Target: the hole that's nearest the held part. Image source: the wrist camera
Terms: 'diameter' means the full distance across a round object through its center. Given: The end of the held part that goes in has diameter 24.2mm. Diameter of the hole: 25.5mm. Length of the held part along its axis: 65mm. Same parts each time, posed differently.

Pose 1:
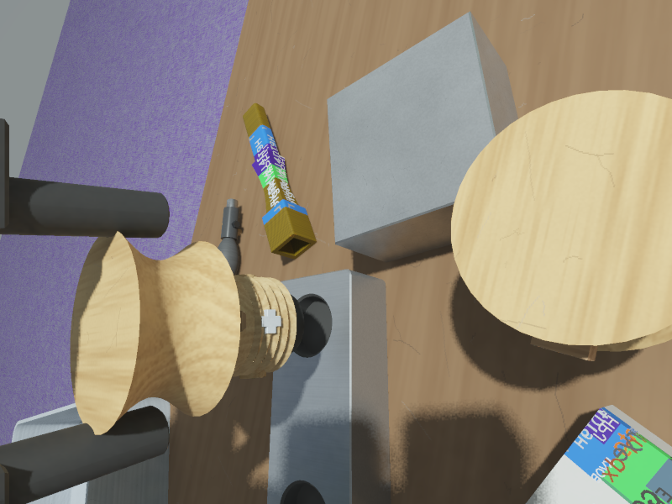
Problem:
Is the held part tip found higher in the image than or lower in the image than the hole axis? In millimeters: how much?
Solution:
lower, 1 mm

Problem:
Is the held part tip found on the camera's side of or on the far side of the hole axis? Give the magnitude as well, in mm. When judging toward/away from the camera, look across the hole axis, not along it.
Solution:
camera's side, 9 mm

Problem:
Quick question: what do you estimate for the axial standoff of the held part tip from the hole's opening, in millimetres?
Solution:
22 mm

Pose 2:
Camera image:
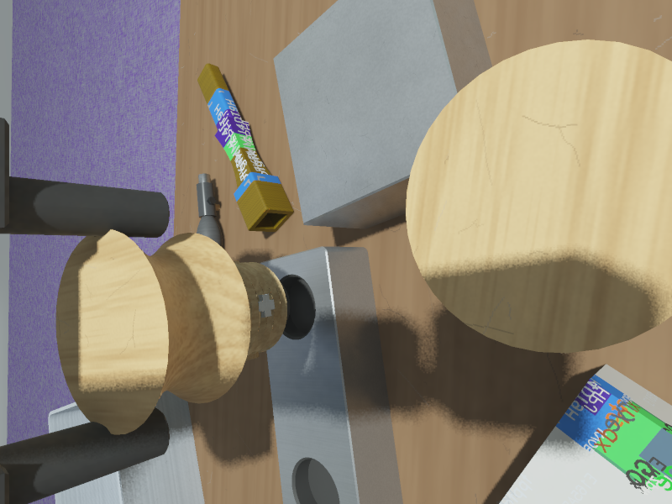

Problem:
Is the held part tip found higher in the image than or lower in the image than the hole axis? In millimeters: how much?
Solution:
higher, 2 mm

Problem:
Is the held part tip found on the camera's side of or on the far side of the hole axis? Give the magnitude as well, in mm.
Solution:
camera's side, 1 mm

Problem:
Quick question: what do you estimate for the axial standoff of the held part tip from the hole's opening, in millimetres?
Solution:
14 mm

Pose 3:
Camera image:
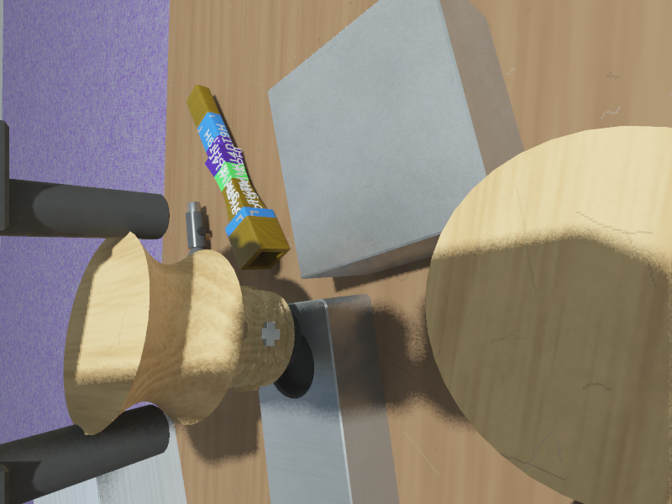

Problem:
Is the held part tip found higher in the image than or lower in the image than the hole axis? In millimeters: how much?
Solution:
higher, 9 mm

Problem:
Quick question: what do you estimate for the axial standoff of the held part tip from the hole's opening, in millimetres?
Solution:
2 mm

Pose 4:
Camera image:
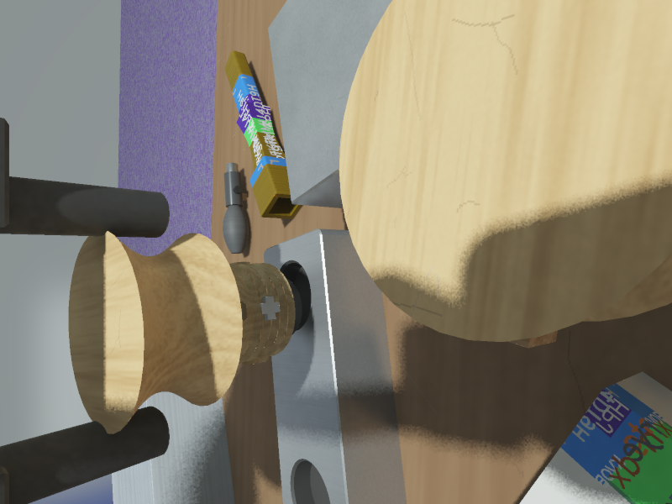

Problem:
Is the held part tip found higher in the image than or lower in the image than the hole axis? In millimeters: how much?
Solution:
lower, 4 mm

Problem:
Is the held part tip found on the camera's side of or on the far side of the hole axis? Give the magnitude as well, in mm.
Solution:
far side, 1 mm

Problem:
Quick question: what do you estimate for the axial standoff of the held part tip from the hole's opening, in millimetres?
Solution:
4 mm

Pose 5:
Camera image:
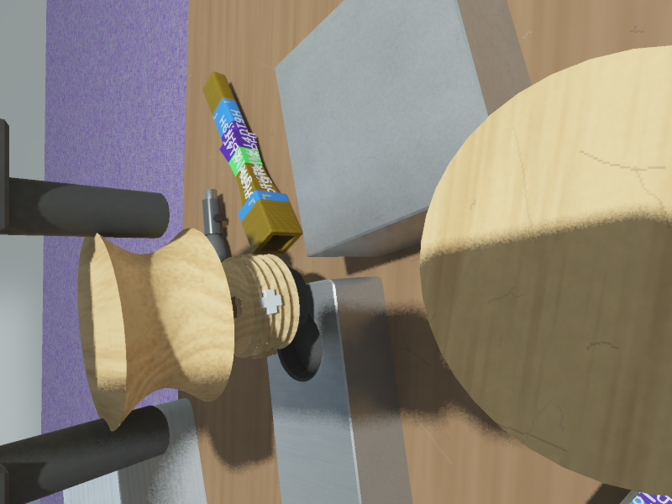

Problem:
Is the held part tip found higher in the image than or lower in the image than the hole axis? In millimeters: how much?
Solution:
higher, 17 mm

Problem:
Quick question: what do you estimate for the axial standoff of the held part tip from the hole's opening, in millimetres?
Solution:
2 mm

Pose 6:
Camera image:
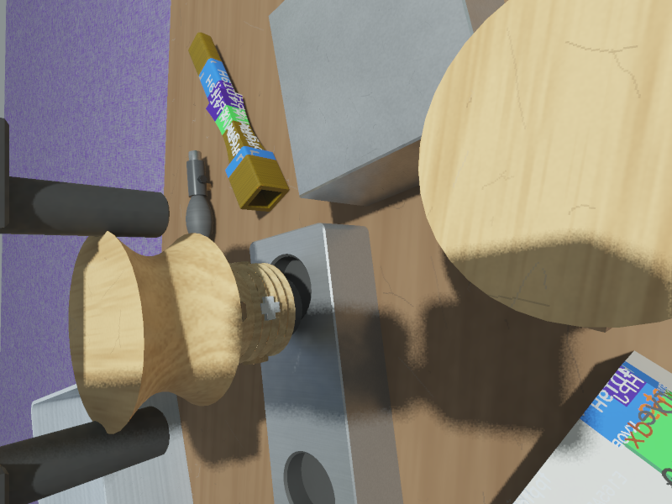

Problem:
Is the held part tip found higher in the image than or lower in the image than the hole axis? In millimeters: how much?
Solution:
lower, 7 mm

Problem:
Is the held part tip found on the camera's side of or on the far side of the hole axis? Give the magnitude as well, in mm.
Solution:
far side, 1 mm

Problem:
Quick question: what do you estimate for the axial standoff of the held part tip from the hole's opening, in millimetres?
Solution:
2 mm
